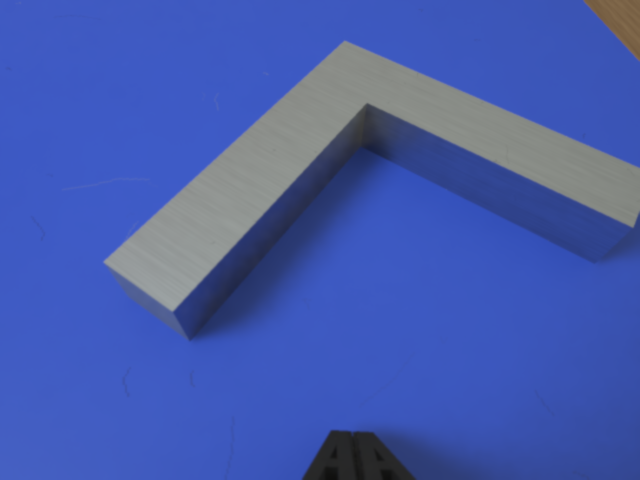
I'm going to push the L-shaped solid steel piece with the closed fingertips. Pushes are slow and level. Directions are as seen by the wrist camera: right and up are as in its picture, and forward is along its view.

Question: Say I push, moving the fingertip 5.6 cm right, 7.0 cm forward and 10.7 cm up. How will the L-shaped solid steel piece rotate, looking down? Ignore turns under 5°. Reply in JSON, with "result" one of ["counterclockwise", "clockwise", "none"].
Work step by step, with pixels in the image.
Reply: The push goes from (351, 443) to (484, 89).
In the image, it goes mostly up.
The center of mass is at (372, 165). Projected to the push's height, it's at (370, 174).
The push's line passes right of the center of mass.
Pushing up, right of the center of mass, turns it counterclockwise.
Answer: {"result": "counterclockwise"}
